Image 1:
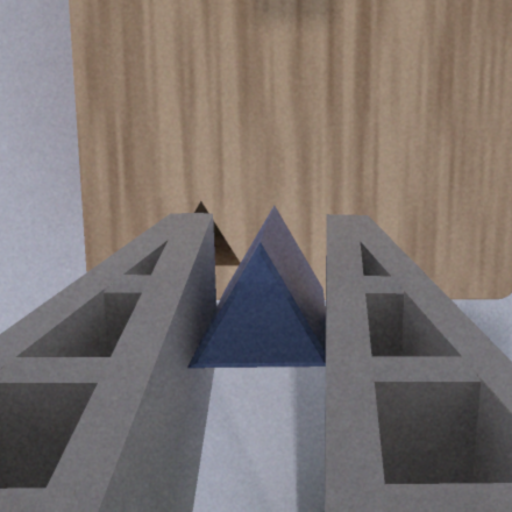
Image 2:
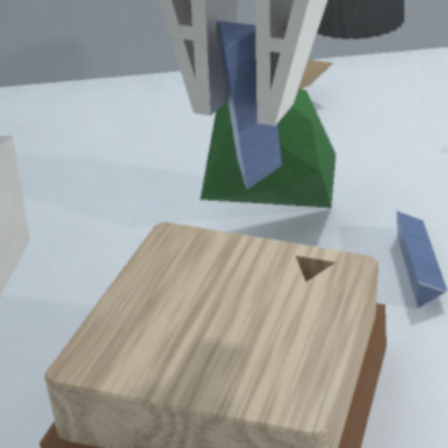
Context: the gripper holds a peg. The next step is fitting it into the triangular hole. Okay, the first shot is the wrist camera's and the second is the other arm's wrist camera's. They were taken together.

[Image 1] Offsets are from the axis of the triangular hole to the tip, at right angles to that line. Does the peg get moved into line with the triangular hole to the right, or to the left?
left
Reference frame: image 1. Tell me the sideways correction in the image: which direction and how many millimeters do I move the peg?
Left, 9 mm
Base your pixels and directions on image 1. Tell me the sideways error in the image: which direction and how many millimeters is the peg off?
Right, 9 mm
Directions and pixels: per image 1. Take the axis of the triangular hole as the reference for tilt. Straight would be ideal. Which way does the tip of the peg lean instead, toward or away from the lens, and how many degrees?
Away from the lens, 11.2°
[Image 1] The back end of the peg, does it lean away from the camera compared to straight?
No
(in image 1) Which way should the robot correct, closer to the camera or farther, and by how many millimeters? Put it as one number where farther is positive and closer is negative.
+11 mm
